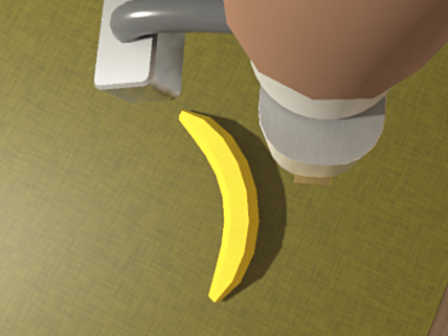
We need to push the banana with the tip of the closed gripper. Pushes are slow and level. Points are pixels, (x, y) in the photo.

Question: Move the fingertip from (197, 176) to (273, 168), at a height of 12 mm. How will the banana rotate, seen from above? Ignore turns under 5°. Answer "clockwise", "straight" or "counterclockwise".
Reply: clockwise
